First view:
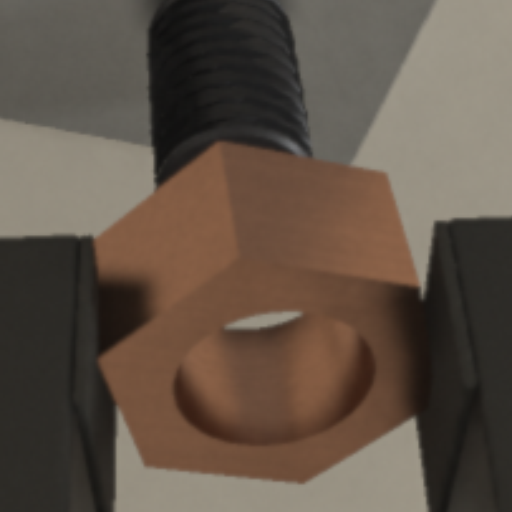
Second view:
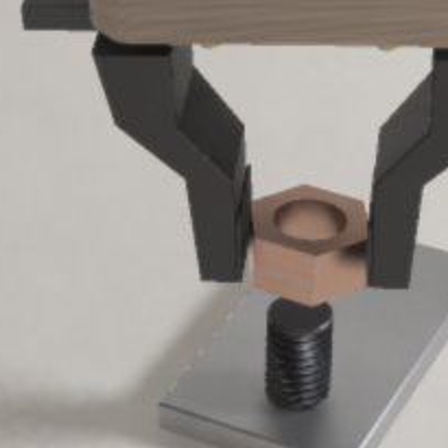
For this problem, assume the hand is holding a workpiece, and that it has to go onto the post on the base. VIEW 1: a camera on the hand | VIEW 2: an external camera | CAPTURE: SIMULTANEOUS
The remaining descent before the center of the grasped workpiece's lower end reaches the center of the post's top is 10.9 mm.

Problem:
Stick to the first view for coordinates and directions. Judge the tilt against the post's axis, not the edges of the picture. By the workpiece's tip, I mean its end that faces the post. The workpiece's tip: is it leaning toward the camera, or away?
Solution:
away
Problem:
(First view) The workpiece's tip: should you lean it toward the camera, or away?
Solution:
toward
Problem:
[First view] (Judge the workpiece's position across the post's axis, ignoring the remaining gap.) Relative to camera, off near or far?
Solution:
Near
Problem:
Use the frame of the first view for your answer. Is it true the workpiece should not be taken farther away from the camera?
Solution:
No
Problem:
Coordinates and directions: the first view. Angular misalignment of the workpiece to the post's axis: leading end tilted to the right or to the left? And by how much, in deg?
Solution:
Left, 3 degrees
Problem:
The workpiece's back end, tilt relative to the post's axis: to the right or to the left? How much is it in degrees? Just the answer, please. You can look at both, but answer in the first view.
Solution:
Right, 3 degrees
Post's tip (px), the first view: (236, 192)
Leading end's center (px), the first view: (254, 264)
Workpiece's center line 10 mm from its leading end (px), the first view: (269, 349)
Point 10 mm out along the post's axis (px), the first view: (245, 270)
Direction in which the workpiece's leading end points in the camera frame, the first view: [-0.07, -0.71, 0.70]
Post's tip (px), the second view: (300, 311)
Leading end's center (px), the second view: (305, 269)
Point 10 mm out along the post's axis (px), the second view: (301, 277)
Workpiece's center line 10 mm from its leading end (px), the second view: (309, 232)
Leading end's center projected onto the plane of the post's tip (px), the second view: (304, 307)
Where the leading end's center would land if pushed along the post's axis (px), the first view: (244, 178)
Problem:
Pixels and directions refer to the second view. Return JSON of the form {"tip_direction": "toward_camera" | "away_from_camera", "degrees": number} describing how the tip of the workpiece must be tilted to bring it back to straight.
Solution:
{"tip_direction": "away_from_camera", "degrees": 2}
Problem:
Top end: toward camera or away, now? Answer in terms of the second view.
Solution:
away
